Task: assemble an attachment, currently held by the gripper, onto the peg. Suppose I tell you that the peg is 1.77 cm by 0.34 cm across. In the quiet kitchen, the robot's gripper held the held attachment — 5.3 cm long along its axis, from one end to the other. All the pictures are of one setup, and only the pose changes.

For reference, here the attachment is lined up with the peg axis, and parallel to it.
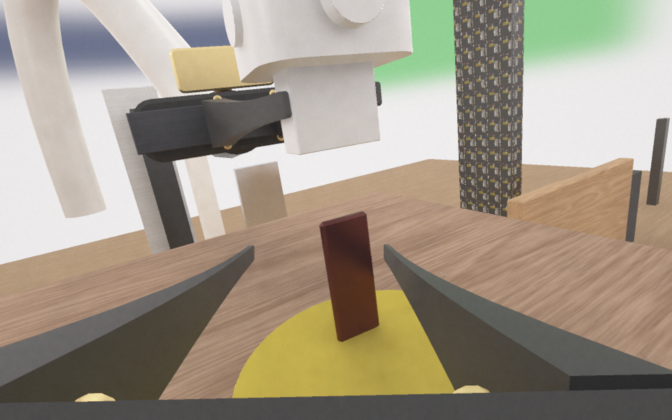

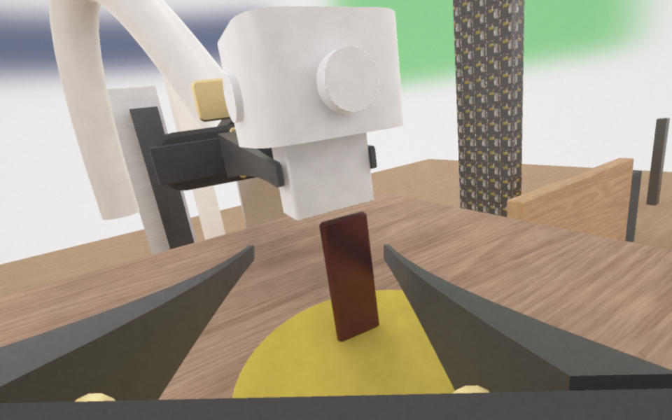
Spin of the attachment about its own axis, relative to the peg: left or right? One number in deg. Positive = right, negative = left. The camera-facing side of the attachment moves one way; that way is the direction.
2

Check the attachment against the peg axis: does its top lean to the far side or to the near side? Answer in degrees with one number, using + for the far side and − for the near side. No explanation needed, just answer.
0

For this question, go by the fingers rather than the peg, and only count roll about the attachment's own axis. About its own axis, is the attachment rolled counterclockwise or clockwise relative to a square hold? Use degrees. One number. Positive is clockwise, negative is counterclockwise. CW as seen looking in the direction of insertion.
-7

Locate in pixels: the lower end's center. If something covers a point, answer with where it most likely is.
(328, 206)

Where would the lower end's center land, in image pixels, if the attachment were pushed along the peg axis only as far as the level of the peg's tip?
(330, 218)

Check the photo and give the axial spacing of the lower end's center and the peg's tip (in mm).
4.3 mm

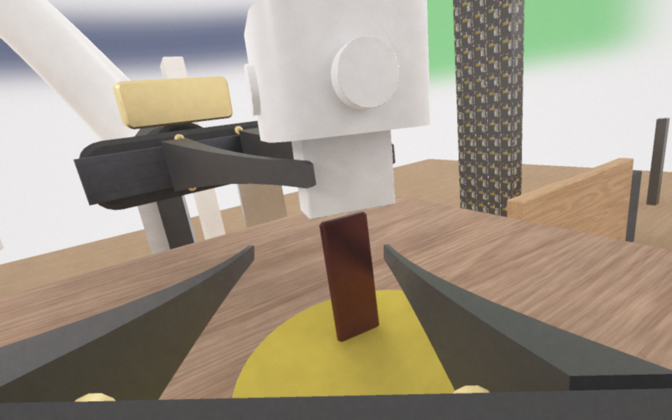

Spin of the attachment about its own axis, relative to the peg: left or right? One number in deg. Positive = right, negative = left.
-7

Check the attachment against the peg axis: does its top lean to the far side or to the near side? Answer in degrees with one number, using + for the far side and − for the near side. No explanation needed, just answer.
1

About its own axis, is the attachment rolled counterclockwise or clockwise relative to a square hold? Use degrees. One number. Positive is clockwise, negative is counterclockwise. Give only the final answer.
20

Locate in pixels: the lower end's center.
(347, 207)

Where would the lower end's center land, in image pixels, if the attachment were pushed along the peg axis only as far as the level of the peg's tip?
(349, 220)

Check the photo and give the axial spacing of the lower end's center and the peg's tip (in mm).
4.7 mm

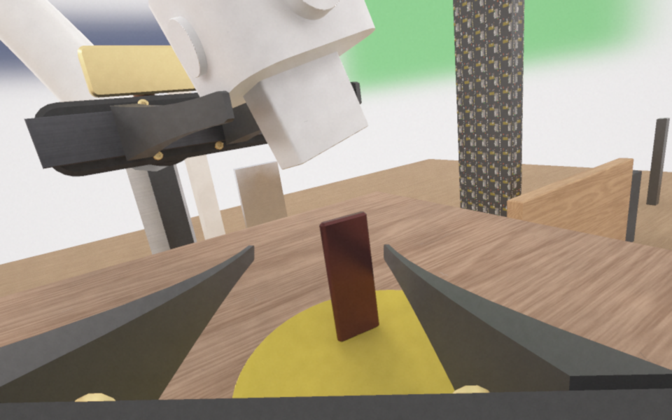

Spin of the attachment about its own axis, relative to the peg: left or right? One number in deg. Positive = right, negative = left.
13

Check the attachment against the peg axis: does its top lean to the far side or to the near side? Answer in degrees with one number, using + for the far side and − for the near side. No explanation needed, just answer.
-1

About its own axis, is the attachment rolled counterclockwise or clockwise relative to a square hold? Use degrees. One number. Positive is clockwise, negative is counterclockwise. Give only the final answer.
1

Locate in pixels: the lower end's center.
(326, 147)

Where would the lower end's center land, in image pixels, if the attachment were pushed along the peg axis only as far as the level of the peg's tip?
(336, 221)

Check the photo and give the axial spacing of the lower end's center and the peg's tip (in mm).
24.0 mm

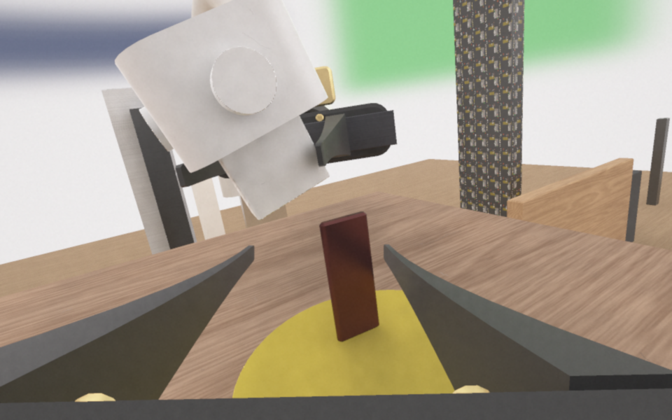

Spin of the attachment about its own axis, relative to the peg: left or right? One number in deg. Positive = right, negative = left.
-1

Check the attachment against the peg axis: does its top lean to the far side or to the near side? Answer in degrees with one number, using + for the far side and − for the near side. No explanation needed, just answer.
-6

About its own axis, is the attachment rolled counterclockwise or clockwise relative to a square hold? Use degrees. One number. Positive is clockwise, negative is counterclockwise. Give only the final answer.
-25

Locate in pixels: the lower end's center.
(290, 195)

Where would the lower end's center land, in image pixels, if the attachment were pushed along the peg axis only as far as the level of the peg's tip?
(295, 220)

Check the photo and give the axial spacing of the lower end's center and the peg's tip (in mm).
9.1 mm

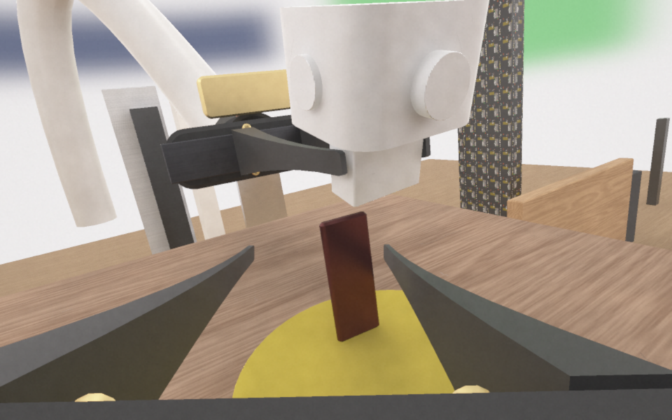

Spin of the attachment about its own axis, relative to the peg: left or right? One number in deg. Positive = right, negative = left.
7

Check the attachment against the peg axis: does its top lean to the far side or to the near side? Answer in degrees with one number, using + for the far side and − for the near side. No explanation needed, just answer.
-16

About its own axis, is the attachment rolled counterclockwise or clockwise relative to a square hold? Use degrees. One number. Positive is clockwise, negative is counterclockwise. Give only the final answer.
-7

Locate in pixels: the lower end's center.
(376, 187)

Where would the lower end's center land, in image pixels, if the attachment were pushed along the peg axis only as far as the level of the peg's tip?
(378, 209)

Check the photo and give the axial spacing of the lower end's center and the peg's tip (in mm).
7.9 mm
